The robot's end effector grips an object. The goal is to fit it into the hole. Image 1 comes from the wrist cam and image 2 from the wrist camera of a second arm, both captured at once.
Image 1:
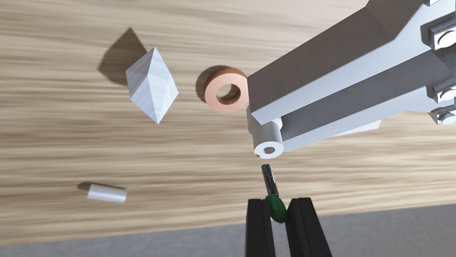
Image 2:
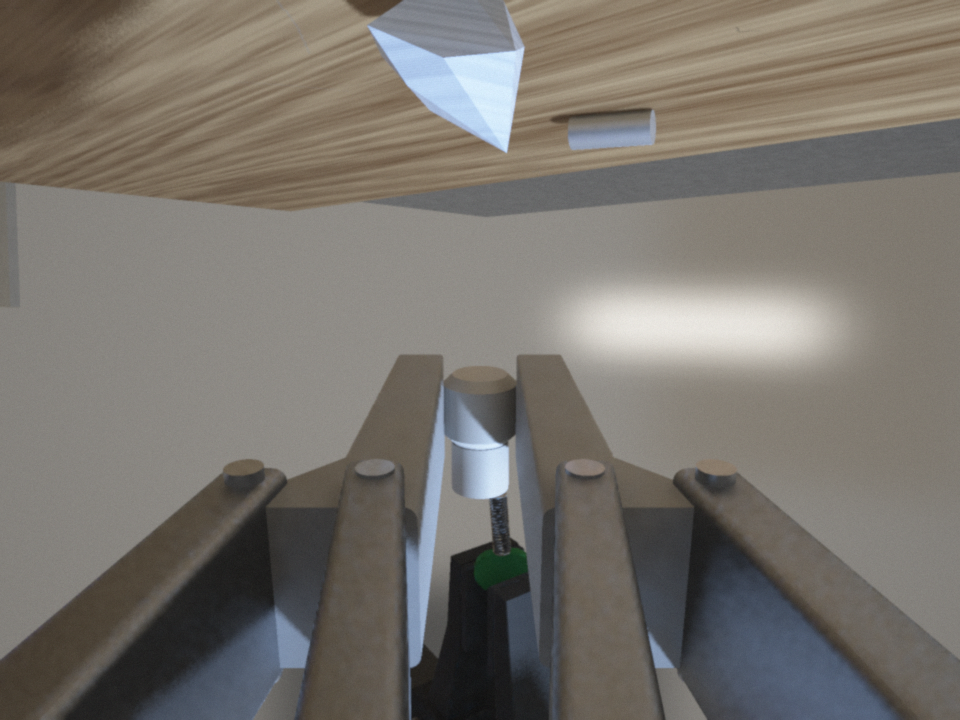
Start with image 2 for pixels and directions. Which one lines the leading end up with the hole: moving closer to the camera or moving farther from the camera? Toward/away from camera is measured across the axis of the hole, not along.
closer
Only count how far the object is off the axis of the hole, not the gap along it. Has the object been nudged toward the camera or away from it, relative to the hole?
Away from it
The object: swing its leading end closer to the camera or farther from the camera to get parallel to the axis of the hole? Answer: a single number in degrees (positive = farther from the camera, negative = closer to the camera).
-4
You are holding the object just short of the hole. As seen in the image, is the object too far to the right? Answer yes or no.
Yes
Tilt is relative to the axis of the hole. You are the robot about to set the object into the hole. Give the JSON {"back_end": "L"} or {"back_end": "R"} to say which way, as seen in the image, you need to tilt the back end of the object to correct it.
{"back_end": "L"}
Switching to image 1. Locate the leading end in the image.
[265, 166]
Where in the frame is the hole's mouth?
[269, 150]
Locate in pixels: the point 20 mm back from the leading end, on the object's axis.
[279, 216]
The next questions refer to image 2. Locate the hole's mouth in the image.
[479, 486]
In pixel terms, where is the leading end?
[497, 494]
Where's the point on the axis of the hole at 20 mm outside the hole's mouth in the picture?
[479, 572]
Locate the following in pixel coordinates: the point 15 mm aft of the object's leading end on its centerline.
[502, 560]
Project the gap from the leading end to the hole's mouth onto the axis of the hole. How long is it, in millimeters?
3.7 mm
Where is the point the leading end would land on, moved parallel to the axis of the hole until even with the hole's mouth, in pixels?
[497, 477]
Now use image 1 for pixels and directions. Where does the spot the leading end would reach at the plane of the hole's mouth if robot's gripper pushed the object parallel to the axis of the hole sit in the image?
[264, 158]
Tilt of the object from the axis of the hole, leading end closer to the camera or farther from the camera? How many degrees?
closer, 2°
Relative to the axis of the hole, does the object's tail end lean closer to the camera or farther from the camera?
farther
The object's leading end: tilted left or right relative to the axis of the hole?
left
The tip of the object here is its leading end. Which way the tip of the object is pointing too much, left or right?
It points too much to the left.
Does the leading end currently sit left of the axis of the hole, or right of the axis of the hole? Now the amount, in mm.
left, 2.2 mm
